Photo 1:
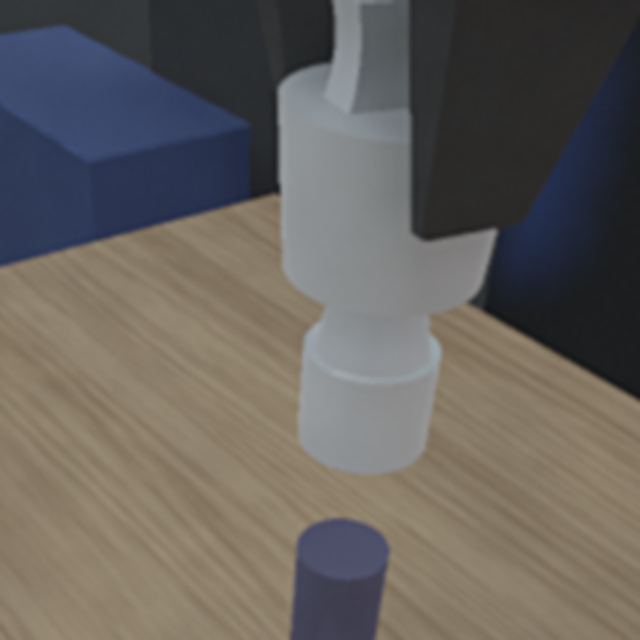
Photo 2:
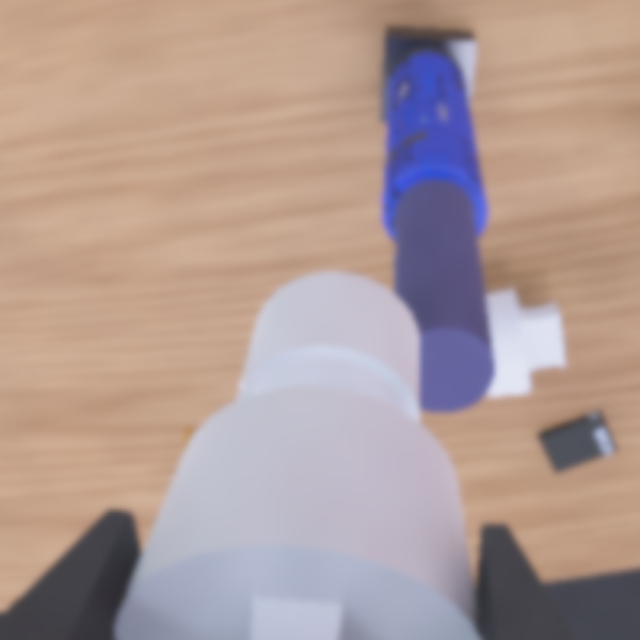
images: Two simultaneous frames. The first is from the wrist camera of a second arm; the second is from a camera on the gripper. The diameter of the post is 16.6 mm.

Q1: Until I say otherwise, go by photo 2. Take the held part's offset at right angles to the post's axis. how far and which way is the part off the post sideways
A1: 16 mm left

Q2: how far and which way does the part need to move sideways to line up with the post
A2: 16 mm right

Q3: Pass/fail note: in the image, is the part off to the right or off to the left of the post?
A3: Off to the left

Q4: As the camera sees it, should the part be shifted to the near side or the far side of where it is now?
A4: the far side
